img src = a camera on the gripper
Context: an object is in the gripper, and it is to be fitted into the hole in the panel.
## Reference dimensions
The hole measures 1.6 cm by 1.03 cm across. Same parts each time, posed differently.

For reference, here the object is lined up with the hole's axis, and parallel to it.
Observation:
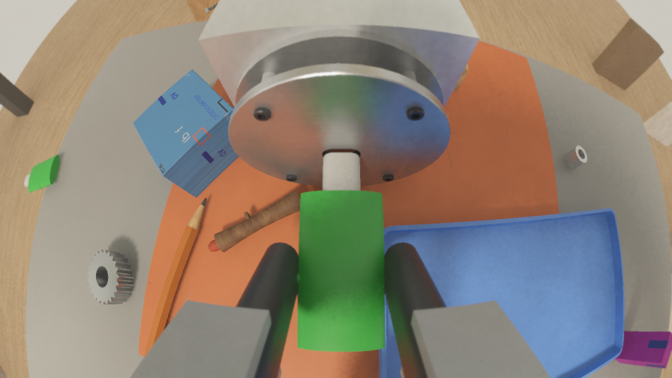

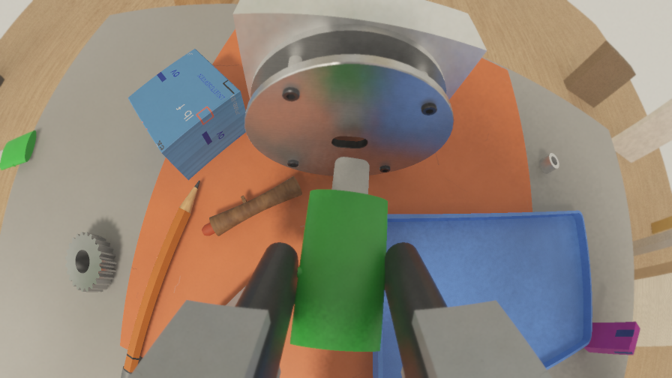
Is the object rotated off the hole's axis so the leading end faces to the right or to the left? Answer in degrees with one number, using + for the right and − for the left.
5

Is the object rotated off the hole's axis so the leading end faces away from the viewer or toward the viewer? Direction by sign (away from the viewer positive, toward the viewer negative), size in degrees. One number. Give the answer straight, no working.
8

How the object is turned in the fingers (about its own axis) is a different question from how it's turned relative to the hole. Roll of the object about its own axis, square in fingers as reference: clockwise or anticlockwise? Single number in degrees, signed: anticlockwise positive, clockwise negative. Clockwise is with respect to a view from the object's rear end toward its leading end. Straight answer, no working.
-7

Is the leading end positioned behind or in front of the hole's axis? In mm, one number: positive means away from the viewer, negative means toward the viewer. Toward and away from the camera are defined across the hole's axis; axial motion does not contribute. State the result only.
3

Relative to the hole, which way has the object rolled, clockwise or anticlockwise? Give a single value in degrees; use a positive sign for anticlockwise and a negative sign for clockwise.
1

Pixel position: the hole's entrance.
[349, 142]

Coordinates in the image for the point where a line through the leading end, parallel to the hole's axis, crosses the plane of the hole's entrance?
[351, 145]
